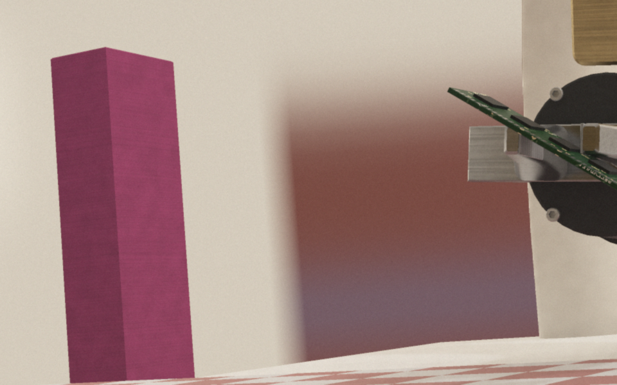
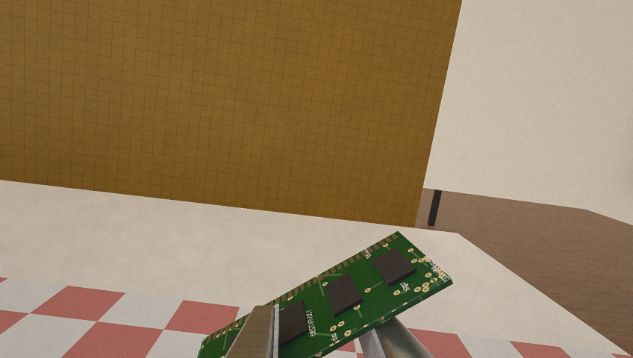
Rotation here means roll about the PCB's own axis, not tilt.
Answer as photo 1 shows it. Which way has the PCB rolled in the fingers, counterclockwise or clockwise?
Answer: Clockwise

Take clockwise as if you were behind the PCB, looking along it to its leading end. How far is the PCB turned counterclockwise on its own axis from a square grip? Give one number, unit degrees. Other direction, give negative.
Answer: 29.6

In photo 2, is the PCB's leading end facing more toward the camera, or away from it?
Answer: Away

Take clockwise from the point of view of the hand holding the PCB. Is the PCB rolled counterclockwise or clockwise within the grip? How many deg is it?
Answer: 29.6° counterclockwise

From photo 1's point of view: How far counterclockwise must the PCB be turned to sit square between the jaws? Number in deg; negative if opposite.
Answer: 29.6
